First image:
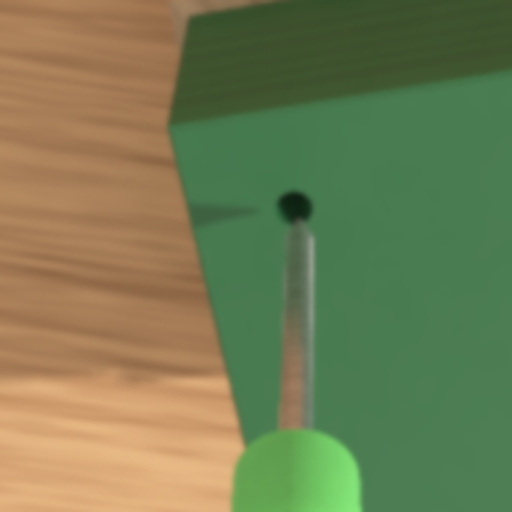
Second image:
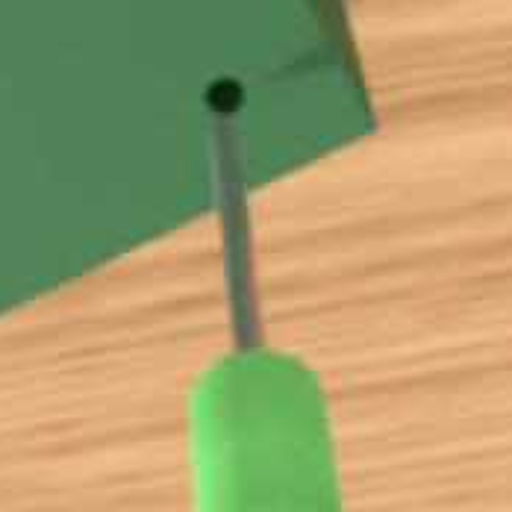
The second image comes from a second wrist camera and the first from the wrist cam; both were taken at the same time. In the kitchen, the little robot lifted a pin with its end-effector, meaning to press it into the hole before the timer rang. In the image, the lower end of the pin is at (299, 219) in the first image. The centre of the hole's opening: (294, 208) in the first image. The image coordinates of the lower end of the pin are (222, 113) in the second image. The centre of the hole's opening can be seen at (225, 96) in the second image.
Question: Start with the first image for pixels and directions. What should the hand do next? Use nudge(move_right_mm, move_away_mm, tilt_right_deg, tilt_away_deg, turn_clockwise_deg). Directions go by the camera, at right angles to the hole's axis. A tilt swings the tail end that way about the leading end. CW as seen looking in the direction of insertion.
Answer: nudge(-0.5, 0.1, 0, 0, 0)
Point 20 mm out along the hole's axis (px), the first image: (291, 329)
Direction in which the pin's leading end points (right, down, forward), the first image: [0.01, -0.60, 0.80]
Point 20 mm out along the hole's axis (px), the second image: (242, 232)
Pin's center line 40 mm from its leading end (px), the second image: (260, 438)
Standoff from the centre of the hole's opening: 0.0023 m
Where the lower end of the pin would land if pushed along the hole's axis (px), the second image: (220, 99)
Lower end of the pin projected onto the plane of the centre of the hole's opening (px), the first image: (299, 207)

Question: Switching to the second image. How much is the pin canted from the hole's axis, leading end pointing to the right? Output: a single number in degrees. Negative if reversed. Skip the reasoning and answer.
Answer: 0
